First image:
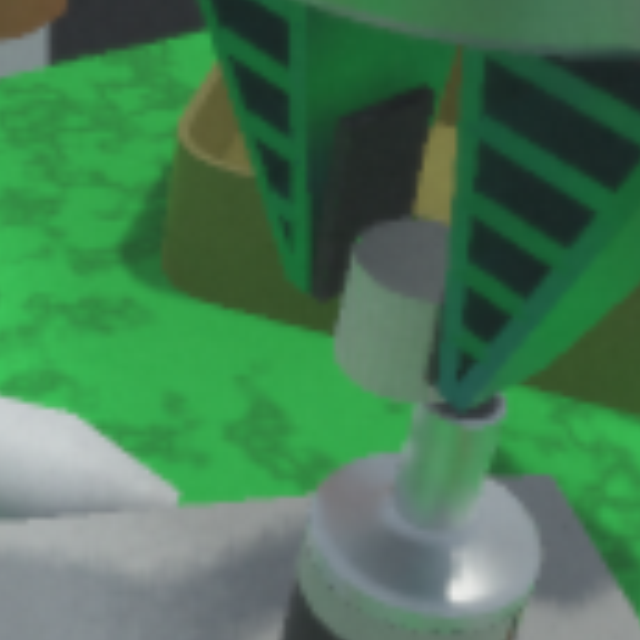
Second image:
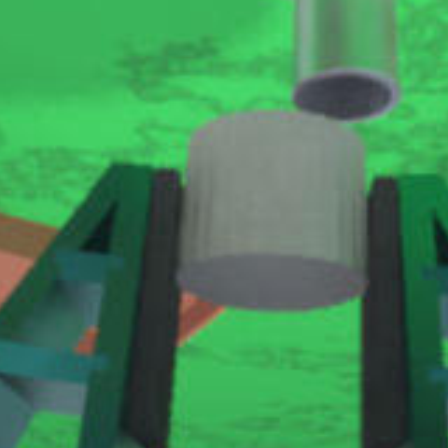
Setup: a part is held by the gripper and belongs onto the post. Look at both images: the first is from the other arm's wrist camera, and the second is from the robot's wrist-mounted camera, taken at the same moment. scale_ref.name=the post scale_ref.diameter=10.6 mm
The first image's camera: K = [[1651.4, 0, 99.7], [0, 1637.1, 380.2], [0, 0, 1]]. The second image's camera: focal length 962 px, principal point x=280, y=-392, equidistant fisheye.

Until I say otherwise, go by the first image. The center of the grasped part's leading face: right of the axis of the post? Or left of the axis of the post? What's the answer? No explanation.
left
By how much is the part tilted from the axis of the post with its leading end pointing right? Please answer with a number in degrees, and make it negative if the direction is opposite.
0
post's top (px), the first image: x=463, y=396
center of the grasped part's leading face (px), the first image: x=403, y=358
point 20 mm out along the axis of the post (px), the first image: x=502, y=261
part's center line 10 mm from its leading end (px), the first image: x=420, y=291
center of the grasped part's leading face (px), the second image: x=276, y=150
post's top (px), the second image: x=346, y=98
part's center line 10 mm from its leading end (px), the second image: x=273, y=242
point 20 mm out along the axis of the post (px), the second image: x=348, y=290
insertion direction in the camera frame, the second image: [0.03, -0.50, 0.86]
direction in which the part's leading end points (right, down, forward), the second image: [0.03, -0.50, 0.86]
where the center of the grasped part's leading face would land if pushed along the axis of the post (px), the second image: x=278, y=120
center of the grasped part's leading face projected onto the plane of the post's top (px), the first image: x=398, y=380
